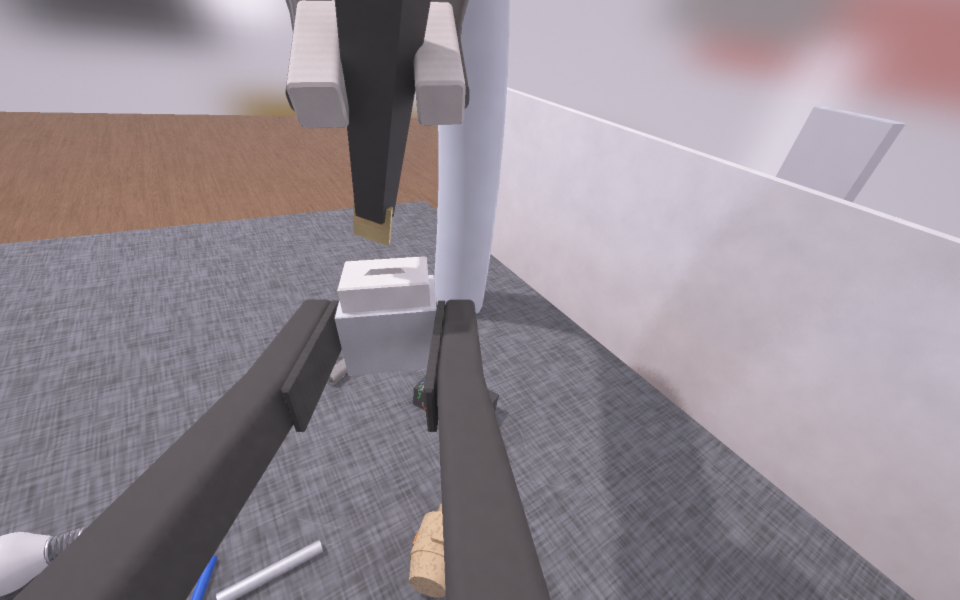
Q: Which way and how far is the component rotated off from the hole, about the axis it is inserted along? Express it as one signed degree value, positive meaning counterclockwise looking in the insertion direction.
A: -28°
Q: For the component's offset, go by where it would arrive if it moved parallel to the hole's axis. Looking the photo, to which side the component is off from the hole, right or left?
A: Left
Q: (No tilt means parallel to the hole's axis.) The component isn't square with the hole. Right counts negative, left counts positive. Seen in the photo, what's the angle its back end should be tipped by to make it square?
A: 9°
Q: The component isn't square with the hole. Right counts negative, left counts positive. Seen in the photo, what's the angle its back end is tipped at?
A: -9°
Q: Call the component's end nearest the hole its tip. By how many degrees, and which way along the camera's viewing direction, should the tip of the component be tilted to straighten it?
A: 5° toward the camera
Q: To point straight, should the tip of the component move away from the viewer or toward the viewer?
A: toward
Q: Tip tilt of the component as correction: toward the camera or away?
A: As correction, the tip should be tilted 5° toward the camera.
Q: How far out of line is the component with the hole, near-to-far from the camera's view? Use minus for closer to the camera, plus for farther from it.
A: +1 mm
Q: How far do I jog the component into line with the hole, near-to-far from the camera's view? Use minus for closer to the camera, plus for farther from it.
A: -1 mm
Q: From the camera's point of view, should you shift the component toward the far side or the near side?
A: The near side
